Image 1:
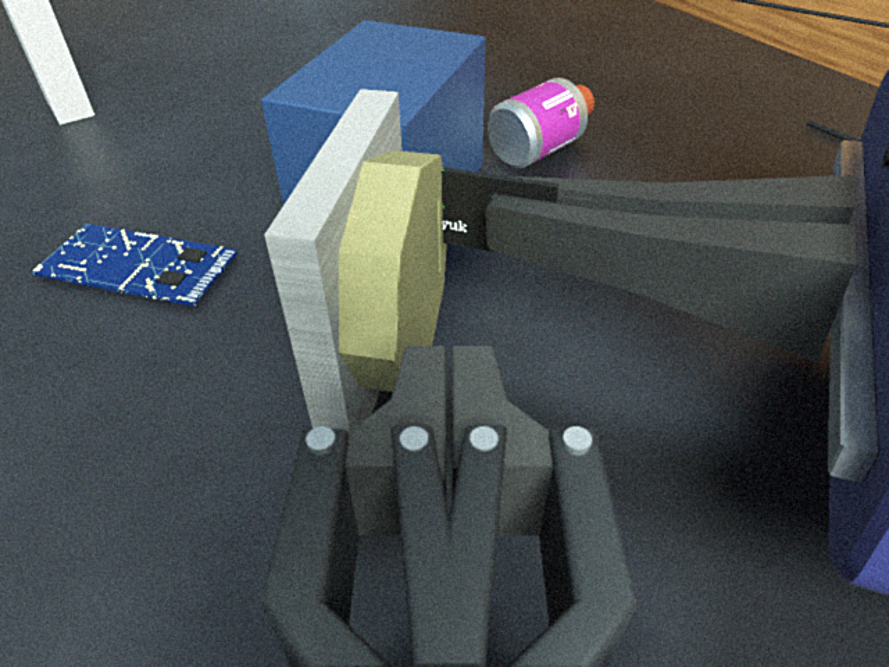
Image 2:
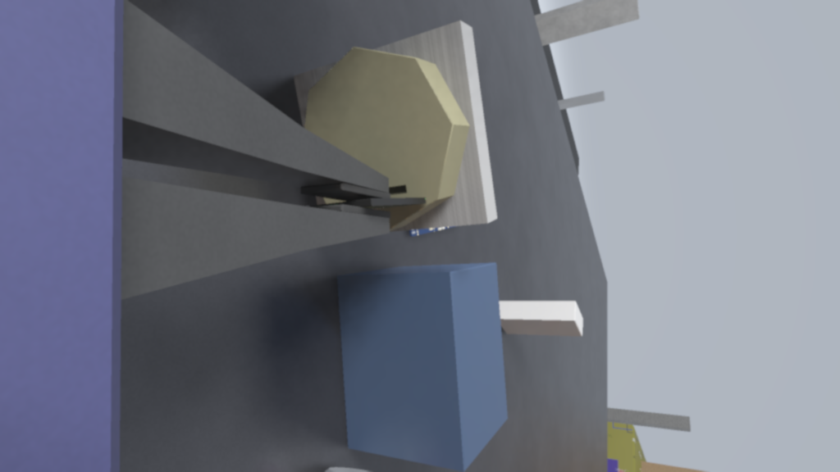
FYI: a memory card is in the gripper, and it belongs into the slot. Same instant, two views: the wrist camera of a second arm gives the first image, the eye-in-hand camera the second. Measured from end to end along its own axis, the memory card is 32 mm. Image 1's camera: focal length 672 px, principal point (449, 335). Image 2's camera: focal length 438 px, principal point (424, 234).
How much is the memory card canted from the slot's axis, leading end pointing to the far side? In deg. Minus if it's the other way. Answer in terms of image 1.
5.1

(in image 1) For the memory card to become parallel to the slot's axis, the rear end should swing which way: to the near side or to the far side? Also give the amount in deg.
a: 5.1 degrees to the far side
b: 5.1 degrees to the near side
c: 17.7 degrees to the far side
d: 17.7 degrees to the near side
a

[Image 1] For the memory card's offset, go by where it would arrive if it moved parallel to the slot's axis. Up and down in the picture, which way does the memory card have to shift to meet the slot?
Down

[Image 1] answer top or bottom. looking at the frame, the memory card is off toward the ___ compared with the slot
top

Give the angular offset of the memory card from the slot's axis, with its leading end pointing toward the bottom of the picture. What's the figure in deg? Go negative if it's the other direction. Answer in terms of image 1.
-3.2

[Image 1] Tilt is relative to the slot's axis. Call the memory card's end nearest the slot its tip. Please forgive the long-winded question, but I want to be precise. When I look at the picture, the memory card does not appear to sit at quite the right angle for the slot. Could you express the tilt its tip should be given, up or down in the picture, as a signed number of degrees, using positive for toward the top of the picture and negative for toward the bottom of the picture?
-3.2°
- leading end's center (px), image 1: (443, 206)
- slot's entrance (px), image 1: (439, 236)
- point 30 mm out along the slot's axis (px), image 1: (543, 248)
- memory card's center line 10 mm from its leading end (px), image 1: (476, 211)
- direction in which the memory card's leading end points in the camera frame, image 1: [-0.96, -0.19, 0.22]
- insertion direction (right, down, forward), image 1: [-0.98, -0.13, 0.15]
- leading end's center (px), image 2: (395, 203)
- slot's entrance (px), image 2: (376, 193)
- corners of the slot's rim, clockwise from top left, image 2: (348, 193), (405, 184), (407, 193), (349, 200)
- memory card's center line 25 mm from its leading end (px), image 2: (352, 205)
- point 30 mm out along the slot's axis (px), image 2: (320, 203)
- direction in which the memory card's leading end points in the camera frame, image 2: [0.47, -0.08, 0.88]
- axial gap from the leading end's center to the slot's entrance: 0.3 mm
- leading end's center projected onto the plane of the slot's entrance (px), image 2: (396, 203)
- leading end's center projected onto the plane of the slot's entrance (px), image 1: (442, 206)

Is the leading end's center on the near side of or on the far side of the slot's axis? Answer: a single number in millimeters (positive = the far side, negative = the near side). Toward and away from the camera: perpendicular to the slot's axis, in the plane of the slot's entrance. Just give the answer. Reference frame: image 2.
-7.0

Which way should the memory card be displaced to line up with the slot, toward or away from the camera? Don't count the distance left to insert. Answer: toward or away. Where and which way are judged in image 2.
away
